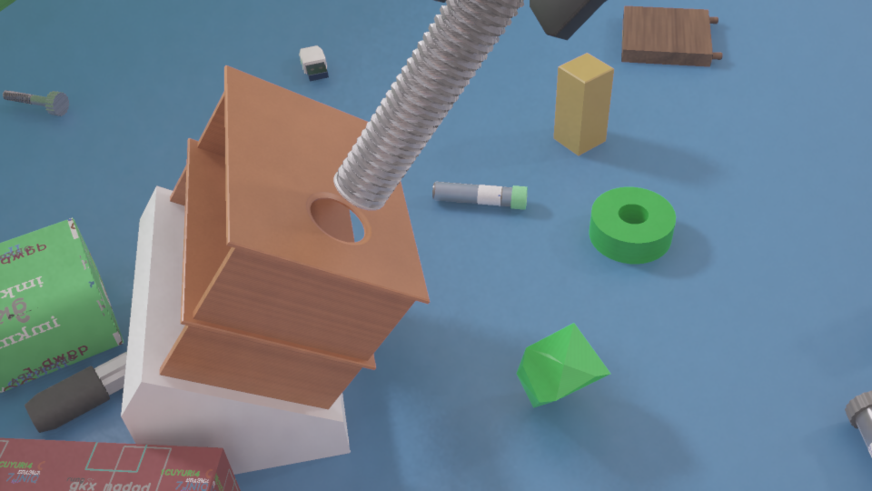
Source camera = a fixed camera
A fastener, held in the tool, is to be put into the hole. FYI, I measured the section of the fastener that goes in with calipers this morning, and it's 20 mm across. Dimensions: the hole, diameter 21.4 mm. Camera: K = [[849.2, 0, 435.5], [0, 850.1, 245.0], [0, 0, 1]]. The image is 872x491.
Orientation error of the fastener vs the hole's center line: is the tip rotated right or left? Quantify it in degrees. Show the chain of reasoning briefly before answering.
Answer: Tip at (358, 191)
50 mm back along its center line: (435, 75)
If it were straight, that would be at (436, 76)
The difference has a component of 0.7 px left
At about 3.28 px/mm, that's 0.7 / 3.28 = 0.2 mm
Its back end leans asin(0.2 / 50) = 0° that way
So: 0°
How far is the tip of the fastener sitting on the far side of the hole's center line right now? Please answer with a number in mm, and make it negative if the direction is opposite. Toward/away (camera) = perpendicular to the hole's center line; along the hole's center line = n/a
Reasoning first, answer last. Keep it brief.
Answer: Tip at (358, 191), hole at (339, 218)
Gap along the axis ≈ 12.9 mm
Pushed straight in, it lands at (340, 217)
Its miss has a component of 0.9 px away from the camera
Scale that way ≈ 1.6 px/mm
Offset = 0.9 / 1.6 = 0.6 mm
So: 0.6
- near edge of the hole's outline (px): (329, 232)
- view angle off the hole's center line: 56°
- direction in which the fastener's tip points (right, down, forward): [-0.52, 0.67, 0.52]
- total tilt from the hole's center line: 0°
